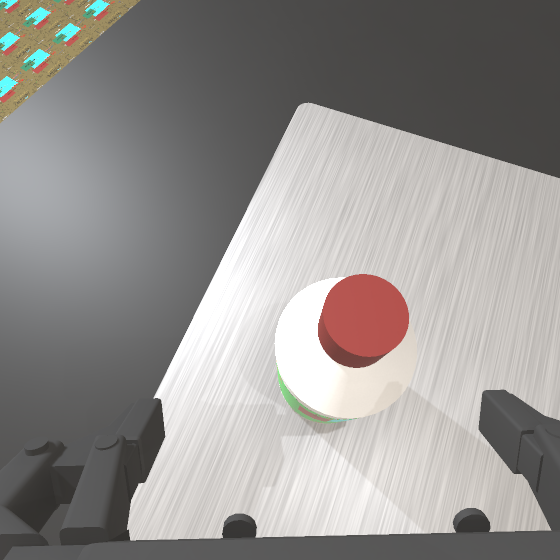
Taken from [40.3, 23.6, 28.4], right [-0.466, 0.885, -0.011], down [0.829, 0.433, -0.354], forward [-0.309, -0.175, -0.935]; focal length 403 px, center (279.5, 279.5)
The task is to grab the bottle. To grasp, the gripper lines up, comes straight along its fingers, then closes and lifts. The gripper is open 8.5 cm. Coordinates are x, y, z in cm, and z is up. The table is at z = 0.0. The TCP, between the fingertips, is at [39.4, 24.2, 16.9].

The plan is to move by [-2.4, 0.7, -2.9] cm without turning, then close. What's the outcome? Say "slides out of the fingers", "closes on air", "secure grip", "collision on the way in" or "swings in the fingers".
slides out of the fingers

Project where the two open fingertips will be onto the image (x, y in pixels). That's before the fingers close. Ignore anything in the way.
[242, 367] and [484, 361]

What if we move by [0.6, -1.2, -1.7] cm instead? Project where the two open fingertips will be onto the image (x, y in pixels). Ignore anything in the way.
[135, 418] and [410, 411]

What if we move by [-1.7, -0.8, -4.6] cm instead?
[204, 371] and [420, 366]

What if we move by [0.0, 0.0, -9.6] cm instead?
[218, 424] and [391, 420]

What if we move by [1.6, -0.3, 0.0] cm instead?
[120, 470] and [449, 462]

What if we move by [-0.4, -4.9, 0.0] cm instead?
[32, 322] and [321, 314]

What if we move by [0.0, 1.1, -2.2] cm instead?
[212, 437] and [480, 430]

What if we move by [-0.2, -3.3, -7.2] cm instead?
[151, 383] and [339, 378]
